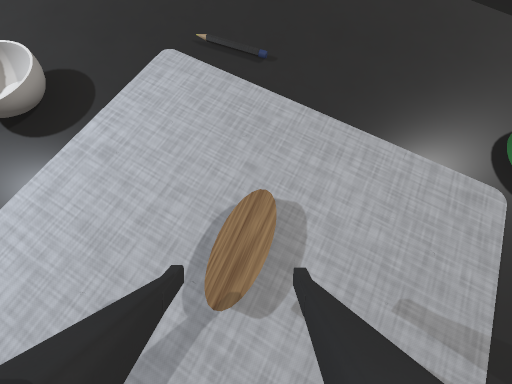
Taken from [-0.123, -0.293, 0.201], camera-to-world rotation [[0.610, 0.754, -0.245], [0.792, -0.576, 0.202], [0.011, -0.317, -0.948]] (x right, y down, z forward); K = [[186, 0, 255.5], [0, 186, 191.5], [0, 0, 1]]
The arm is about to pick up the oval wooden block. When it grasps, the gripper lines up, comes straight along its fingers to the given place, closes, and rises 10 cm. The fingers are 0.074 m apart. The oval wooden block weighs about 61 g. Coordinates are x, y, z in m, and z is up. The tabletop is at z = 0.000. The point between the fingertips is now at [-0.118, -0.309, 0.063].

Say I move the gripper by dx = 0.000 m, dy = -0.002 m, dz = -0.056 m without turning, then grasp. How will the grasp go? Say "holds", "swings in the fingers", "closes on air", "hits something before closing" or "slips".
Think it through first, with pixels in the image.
Open fingertips: [203, 269] and [280, 271]
Their height above the table: 0.007 m
Way in: clear.
The fingers overlap it by 0.020 m from their tips.
Width at the pads: 0.048 m
Once gripped, the pads press on it about 10° from head-on.
Weight: about 61 g
Center of mass: [243, 244]
The pads can hold that.
Answer: holds

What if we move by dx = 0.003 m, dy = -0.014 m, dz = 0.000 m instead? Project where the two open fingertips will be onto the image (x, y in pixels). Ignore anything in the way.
[167, 292] and [279, 294]

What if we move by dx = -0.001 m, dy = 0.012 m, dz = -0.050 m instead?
[213, 259] and [291, 260]

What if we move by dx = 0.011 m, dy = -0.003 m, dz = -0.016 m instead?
[196, 286] and [295, 288]

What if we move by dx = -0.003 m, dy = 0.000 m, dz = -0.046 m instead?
[199, 265] and [280, 267]

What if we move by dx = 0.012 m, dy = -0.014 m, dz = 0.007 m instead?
[170, 307] and [290, 309]

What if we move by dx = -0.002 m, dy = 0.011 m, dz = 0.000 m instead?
[196, 260] and [302, 262]
